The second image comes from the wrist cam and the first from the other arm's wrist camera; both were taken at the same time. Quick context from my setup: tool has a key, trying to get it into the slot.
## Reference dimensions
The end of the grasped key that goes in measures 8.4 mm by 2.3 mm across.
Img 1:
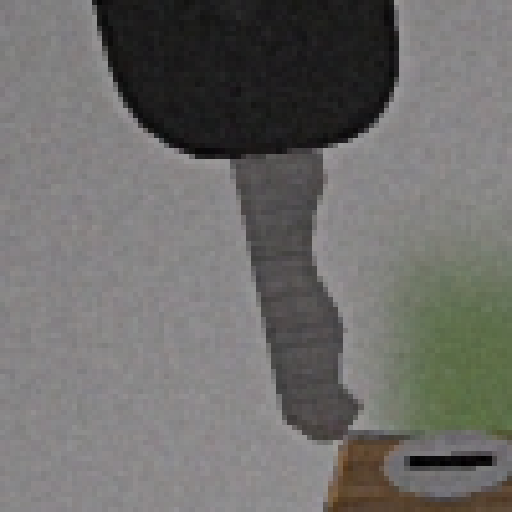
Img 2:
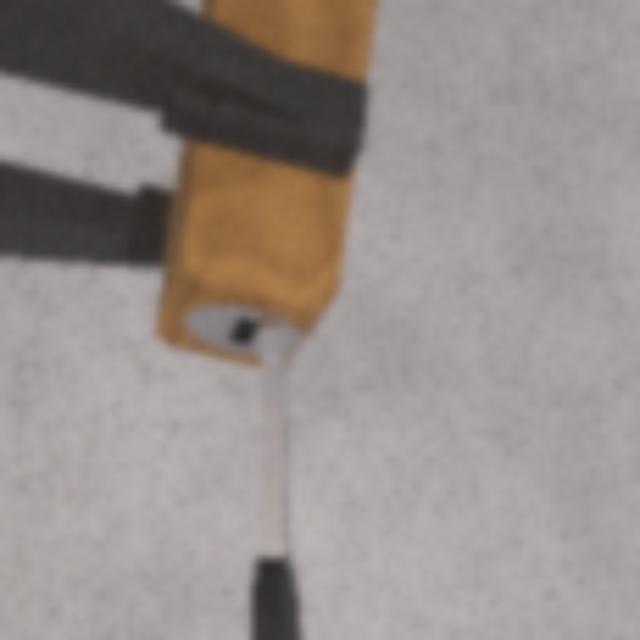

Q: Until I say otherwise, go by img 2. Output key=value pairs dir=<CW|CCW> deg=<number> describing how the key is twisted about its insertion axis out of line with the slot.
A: dir=CCW deg=18

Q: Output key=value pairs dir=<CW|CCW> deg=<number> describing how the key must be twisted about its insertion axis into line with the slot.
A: dir=CW deg=18

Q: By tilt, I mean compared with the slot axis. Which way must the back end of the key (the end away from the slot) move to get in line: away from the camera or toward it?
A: Away from the camera

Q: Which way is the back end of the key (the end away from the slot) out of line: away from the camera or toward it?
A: Toward it

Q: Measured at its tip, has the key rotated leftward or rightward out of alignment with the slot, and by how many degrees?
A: Leftward, 8°

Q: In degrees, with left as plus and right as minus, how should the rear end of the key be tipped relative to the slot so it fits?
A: +8°

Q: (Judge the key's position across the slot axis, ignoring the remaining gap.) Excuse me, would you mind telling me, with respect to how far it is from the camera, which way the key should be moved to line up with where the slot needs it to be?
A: Farther from the camera

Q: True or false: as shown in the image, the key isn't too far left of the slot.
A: True

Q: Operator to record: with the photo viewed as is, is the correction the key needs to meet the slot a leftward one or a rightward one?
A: Leftward

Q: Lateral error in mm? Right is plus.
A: 3 mm
